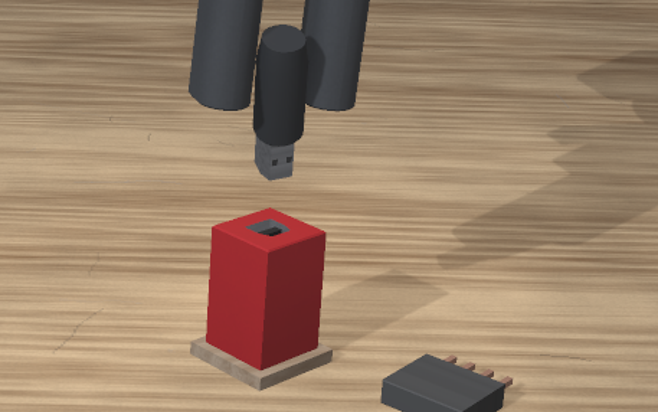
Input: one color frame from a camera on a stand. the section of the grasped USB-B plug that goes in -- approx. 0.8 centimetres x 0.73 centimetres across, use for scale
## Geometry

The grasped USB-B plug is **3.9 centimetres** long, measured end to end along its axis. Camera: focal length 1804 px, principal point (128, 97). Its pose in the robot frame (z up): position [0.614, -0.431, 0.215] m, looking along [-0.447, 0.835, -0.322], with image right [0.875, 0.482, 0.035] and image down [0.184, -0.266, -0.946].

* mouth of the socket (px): (269, 228)
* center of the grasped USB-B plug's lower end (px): (275, 169)
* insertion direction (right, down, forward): [-0.03, 0.95, 0.32]
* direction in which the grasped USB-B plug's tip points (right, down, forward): [0.01, 0.77, 0.64]
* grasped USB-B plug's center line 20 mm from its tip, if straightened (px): (280, 88)
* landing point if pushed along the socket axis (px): (271, 225)
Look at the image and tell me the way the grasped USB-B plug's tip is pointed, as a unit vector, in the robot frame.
[-0.14, 0.33, -0.93]
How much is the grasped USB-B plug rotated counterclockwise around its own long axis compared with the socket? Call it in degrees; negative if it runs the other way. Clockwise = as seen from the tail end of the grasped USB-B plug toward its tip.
-25
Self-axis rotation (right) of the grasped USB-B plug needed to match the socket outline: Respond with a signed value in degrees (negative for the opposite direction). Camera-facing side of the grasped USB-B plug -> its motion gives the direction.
+25
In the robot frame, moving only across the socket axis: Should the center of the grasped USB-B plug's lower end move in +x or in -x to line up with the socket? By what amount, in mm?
+x, 0.2 mm
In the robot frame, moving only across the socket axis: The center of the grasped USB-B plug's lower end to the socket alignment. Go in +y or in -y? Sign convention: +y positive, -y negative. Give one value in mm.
-2.0
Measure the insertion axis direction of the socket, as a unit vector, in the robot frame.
[0.00, 0.00, -1.00]
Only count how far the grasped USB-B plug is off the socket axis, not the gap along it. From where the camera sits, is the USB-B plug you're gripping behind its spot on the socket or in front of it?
Behind
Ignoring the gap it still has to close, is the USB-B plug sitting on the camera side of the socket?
No
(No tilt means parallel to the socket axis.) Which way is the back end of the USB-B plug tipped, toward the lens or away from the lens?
Toward the lens
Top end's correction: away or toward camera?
away
